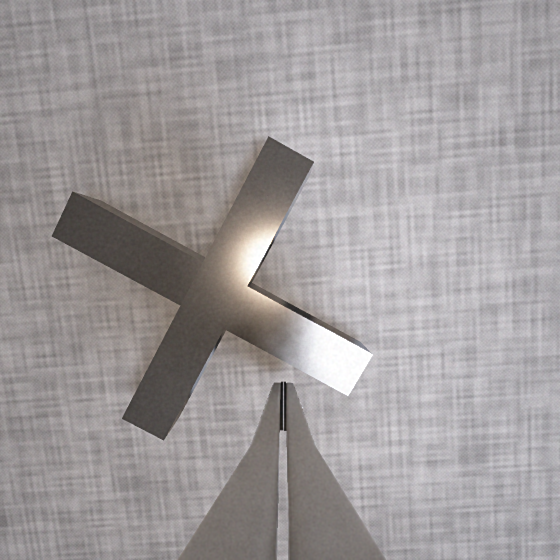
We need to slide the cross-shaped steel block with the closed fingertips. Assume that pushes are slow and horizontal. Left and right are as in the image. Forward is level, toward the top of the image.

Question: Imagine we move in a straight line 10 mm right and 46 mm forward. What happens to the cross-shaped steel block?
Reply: It slides, and turns counterclockwise by about 20° (seen from above).

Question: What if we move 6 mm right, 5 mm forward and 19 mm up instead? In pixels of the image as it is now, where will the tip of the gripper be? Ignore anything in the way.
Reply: [295, 396]

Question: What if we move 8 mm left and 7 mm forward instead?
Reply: [269, 375]
